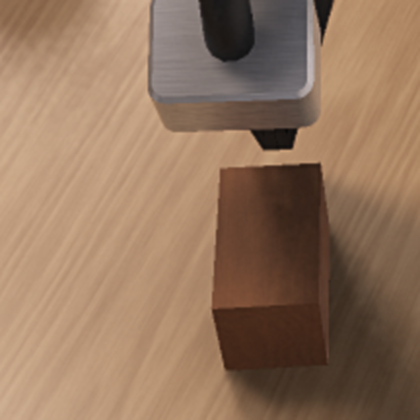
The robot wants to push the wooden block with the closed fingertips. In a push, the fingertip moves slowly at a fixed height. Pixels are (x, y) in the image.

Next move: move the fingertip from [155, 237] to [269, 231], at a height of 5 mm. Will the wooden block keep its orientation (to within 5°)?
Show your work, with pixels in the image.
In the image, it goes mostly right.
The center of mass is at [273, 265]. Projected to the push's height, it's at [277, 286].
The push's line passes above the center of mass.
Pushing right, above the center of mass, turns it clockwise.
Answer: No
